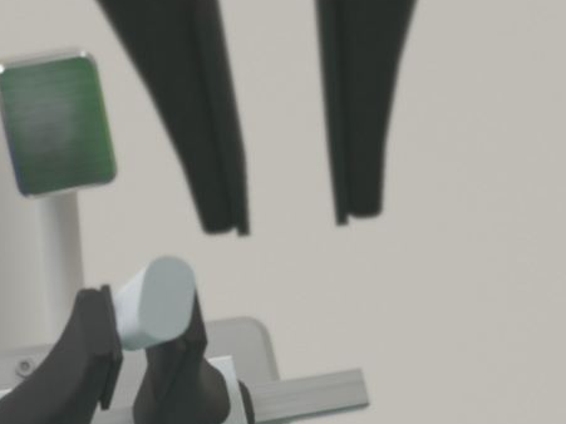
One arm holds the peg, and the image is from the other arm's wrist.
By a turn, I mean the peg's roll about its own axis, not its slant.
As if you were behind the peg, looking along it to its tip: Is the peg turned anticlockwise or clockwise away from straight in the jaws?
Anticlockwise
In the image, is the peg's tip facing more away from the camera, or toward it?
Toward
